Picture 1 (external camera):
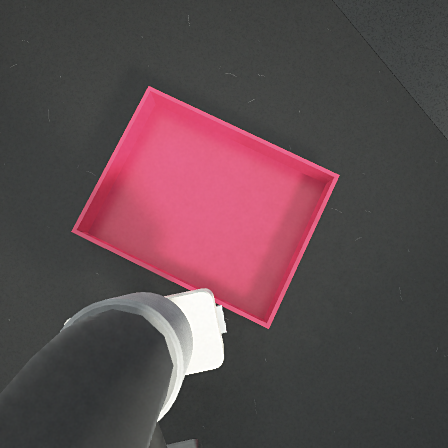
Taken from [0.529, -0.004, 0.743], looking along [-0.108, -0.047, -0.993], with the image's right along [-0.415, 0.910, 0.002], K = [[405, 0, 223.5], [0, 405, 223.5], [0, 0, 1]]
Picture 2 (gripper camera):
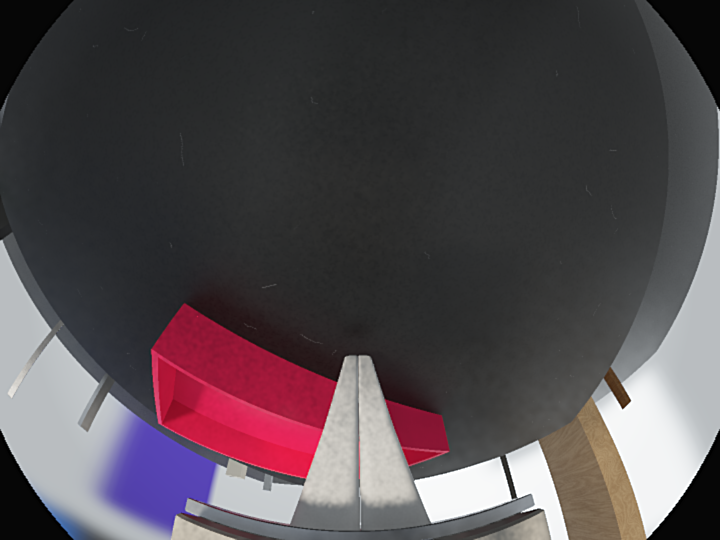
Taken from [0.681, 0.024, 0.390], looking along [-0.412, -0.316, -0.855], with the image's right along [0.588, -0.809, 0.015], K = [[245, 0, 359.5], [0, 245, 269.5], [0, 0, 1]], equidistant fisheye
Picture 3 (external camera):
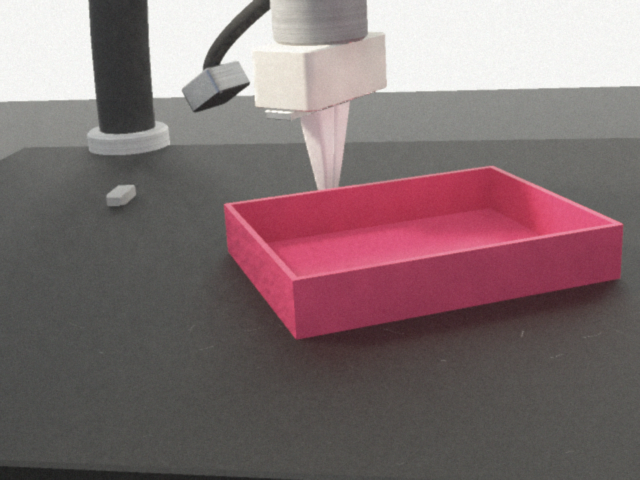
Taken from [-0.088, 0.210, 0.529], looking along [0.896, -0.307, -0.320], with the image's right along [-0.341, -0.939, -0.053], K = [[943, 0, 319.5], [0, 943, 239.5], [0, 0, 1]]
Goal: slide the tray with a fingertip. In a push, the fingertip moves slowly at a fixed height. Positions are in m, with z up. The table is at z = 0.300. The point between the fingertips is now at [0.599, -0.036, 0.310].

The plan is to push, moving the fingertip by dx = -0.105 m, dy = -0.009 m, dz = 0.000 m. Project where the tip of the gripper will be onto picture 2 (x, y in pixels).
[291, 421]

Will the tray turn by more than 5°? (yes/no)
no
